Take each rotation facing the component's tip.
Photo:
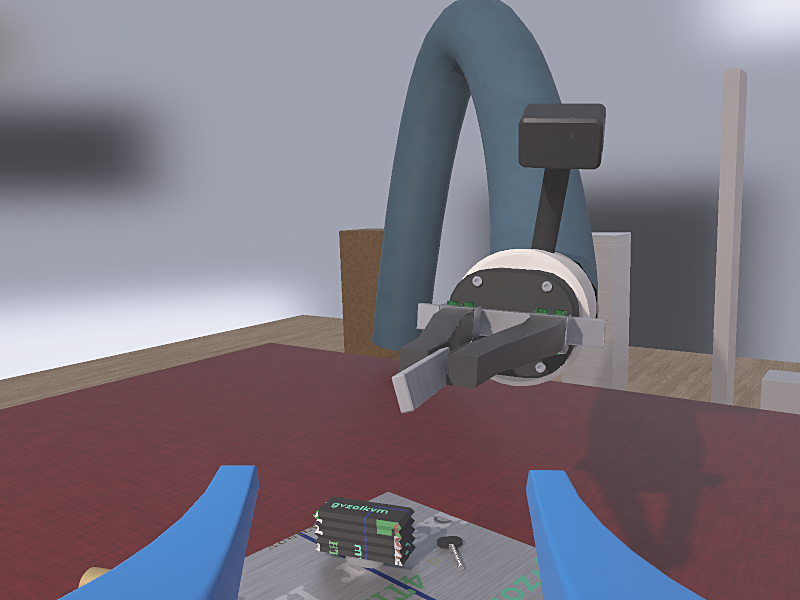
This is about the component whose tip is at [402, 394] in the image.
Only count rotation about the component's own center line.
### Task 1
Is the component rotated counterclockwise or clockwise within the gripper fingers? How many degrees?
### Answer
19° counterclockwise

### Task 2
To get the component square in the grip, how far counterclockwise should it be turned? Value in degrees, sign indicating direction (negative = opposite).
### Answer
-19
